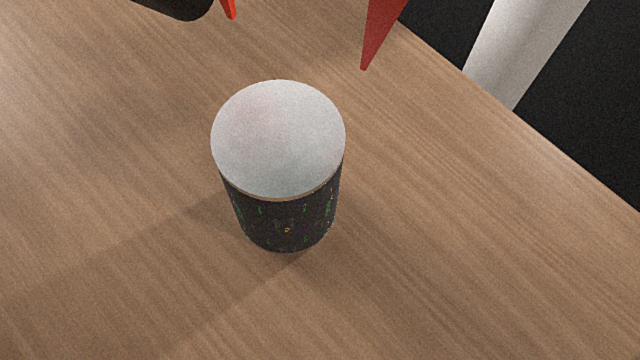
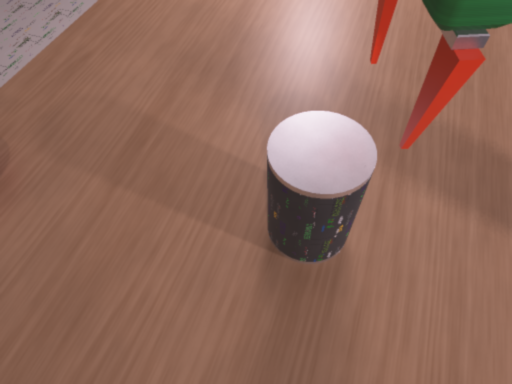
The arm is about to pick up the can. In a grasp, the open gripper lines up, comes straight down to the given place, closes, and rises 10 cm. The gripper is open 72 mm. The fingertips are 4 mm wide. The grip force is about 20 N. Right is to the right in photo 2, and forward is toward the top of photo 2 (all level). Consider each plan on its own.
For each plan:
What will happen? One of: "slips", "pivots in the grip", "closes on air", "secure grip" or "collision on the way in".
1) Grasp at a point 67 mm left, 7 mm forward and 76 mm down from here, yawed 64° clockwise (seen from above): collision on the way in
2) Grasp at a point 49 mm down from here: slips
